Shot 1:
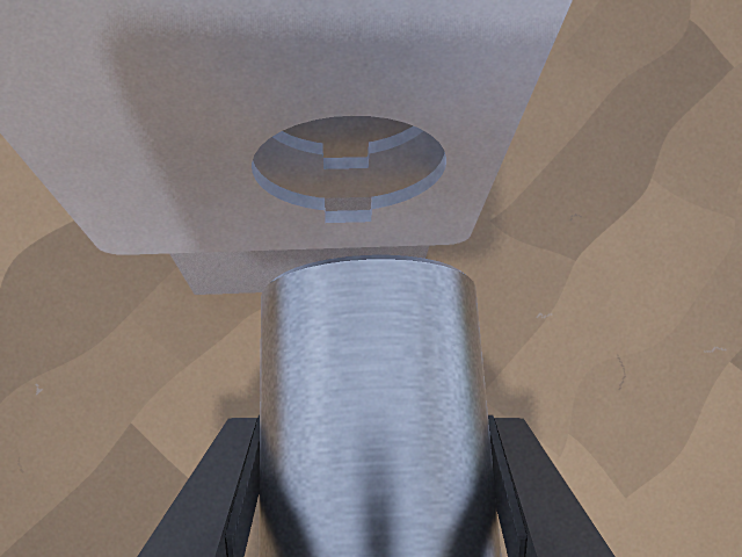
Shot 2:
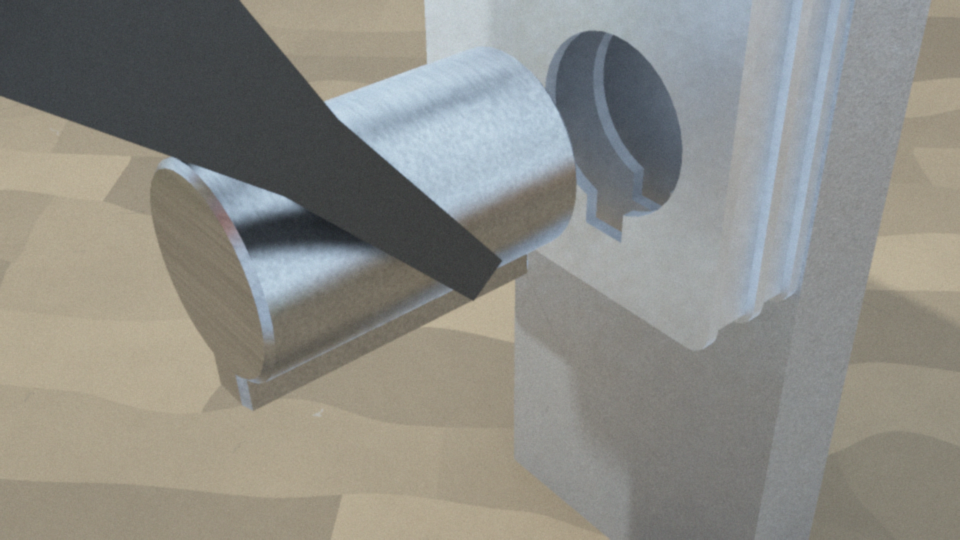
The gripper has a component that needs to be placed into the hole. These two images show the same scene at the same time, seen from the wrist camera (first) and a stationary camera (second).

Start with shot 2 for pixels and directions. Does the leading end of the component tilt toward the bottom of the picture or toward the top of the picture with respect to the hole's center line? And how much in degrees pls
0.3° up
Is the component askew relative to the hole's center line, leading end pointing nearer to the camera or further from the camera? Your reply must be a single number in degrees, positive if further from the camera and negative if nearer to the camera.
-0.8
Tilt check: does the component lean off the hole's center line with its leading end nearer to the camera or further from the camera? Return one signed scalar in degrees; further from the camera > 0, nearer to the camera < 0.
-0.8
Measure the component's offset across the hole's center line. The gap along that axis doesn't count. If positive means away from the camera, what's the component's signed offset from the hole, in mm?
-5.6 mm
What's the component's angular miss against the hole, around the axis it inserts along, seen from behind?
2.7 degrees counterclockwise
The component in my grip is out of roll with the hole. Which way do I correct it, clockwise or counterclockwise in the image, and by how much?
Clockwise, by 2.7°.
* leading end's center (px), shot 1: [368, 290]
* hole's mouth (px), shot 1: [349, 169]
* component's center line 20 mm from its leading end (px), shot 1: [373, 402]
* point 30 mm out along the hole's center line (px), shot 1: [356, 312]
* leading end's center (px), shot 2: [510, 146]
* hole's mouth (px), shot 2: [609, 126]
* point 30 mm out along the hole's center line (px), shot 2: [495, 175]
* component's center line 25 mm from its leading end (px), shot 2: [400, 193]
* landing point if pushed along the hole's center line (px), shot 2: [619, 100]
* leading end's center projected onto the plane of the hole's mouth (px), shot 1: [361, 153]
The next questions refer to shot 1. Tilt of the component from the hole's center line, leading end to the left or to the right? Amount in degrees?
0.5° right
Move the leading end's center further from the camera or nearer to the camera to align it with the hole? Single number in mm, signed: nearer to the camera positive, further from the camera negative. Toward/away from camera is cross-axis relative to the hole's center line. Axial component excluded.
-6.3
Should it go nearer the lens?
No
